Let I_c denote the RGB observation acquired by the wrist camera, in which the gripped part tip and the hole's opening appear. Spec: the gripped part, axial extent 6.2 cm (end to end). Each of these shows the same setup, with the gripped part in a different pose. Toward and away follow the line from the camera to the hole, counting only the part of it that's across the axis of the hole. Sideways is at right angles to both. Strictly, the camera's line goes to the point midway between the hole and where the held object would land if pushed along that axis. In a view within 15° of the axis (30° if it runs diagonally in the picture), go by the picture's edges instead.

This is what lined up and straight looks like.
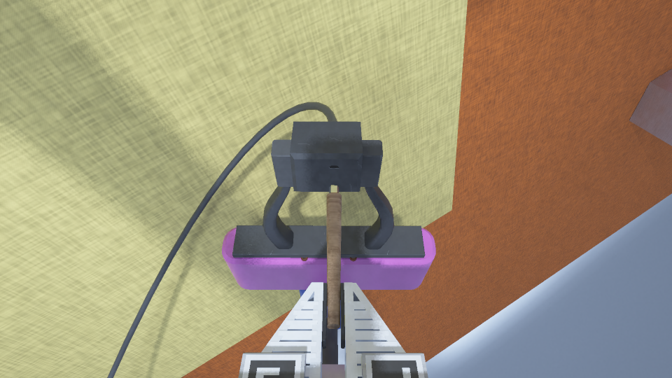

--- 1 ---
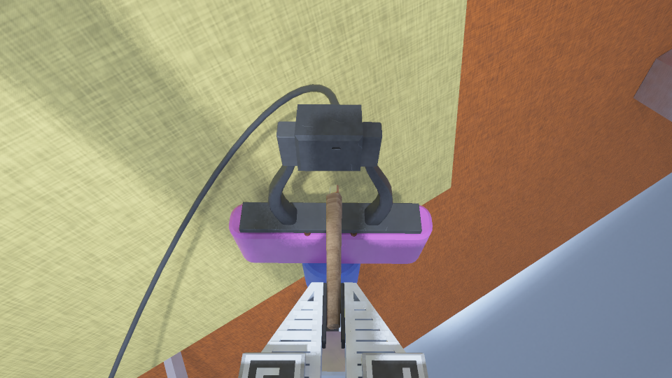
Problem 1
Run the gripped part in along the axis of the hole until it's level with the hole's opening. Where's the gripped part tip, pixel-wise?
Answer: x=334, y=143
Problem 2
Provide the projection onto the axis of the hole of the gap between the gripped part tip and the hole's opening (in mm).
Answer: 26.4

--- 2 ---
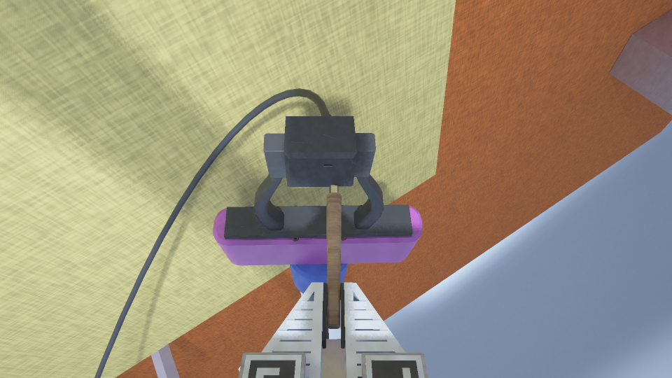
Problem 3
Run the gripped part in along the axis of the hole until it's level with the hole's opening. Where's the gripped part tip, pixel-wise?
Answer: x=333, y=163
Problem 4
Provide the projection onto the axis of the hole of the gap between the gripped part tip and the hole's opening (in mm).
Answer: 12.7

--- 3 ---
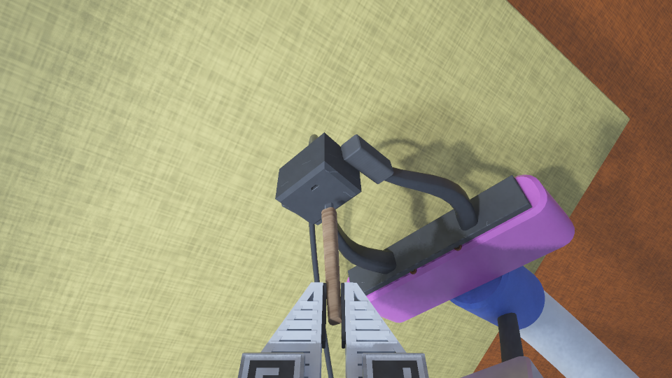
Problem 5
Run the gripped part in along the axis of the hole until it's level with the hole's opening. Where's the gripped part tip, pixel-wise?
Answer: x=328, y=193
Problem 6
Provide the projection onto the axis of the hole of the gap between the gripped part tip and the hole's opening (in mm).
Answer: 7.0

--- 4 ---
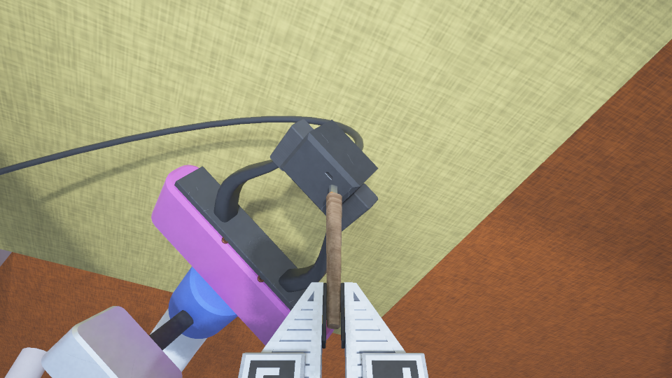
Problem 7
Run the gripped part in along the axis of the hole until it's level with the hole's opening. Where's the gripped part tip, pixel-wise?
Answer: x=337, y=183
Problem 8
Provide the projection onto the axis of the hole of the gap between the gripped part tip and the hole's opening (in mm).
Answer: 3.0
